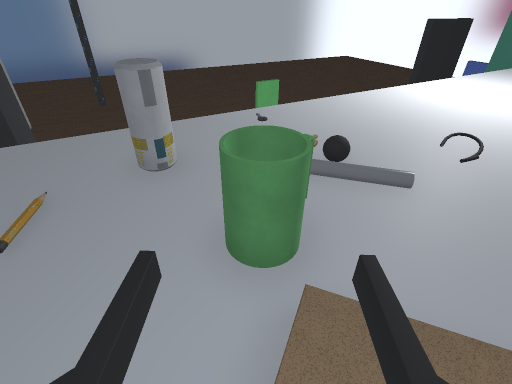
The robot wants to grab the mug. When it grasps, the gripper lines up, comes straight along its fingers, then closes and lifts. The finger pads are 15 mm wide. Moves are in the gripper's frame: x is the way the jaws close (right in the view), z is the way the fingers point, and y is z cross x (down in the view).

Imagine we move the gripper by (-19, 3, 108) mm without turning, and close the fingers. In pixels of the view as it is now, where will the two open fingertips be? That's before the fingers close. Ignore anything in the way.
(178, 153) and (287, 154)

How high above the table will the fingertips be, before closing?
99 mm

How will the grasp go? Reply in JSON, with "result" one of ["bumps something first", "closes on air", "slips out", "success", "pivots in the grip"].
{"result": "bumps something first"}

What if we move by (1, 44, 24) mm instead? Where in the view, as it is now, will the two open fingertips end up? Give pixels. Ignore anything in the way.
(187, 285) and (329, 288)

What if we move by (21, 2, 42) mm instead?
(221, 208) and (372, 210)
